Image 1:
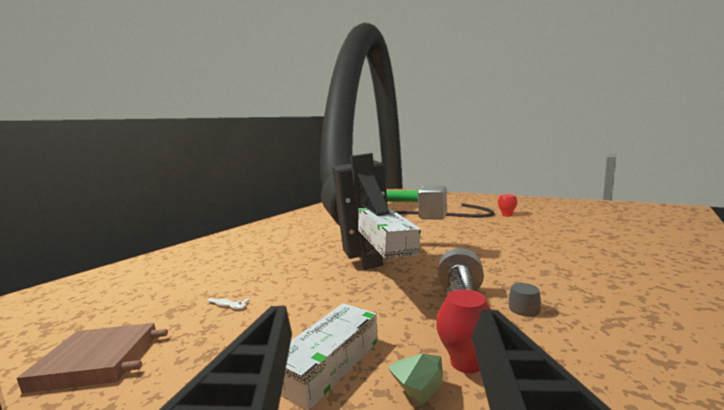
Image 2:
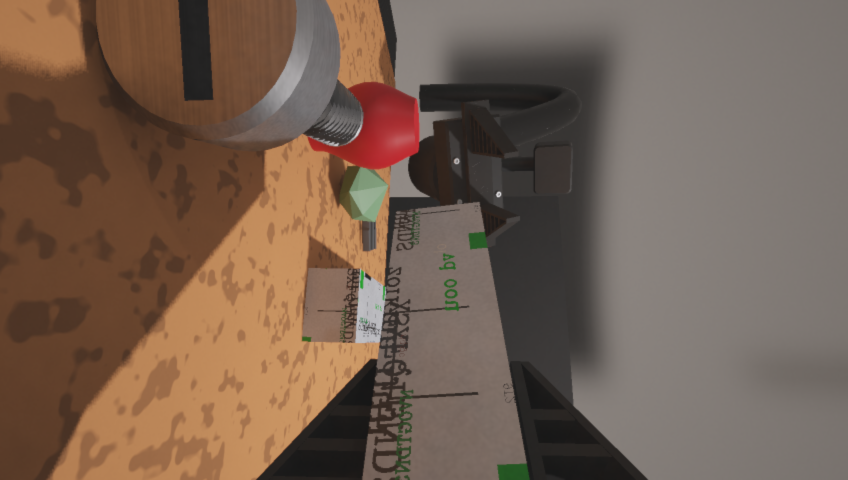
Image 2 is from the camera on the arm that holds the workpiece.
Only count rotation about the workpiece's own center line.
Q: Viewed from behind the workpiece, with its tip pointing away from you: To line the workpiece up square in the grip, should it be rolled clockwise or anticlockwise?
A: Clockwise
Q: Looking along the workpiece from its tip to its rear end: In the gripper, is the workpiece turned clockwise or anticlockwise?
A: Clockwise
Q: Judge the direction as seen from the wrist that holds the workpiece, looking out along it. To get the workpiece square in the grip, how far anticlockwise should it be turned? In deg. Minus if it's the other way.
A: -8
